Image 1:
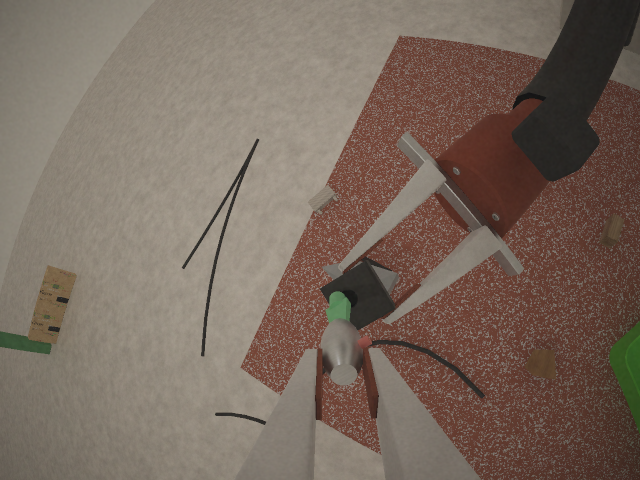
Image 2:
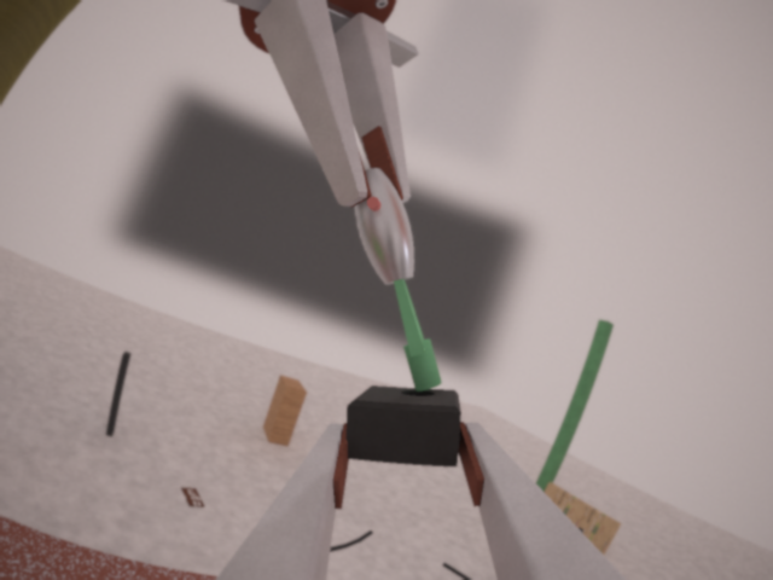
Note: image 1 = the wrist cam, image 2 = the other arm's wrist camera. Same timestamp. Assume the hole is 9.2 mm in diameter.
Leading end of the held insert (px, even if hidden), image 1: [337, 298]
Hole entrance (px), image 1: [348, 299]
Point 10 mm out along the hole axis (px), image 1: [345, 302]
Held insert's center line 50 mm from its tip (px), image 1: [341, 346]
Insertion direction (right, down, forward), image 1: [0.23, 0.04, 0.97]
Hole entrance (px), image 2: [417, 393]
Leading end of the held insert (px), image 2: [428, 386]
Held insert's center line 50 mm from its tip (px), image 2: [384, 229]
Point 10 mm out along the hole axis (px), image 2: [419, 359]
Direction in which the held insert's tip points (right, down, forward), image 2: [0.27, 0.96, -0.07]
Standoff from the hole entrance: 1.4 mm
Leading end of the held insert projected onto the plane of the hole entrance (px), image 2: [428, 391]
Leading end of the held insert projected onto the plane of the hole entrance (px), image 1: [337, 298]
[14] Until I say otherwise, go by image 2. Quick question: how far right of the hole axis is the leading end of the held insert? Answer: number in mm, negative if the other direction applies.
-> 3.2
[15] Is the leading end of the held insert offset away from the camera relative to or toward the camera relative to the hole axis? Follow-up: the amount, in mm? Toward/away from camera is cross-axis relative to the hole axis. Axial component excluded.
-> Away, 4.1 mm
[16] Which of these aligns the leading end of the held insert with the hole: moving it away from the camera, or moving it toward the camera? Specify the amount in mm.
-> Toward, 4.1 mm
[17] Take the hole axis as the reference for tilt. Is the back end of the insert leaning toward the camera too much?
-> Yes
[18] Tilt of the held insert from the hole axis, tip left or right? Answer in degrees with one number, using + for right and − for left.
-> 17.8
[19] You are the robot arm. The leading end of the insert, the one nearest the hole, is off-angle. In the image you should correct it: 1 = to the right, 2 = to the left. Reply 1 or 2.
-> 2
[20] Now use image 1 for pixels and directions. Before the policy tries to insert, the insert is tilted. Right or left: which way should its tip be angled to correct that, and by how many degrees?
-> Right, 11.7 degrees
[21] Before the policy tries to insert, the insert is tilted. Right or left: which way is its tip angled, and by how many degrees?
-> Left, 11.7 degrees
